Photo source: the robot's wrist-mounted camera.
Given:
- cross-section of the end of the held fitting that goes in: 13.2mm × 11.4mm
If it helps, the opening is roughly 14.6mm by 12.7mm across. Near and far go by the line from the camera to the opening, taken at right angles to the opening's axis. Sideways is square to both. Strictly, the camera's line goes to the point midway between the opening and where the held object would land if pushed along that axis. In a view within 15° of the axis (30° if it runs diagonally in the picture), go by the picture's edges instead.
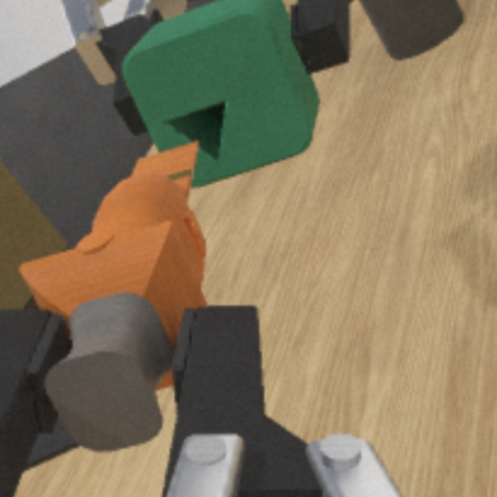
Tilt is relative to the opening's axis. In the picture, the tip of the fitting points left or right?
left
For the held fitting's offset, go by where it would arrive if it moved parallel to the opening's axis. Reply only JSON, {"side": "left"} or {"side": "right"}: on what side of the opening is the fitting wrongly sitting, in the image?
{"side": "left"}
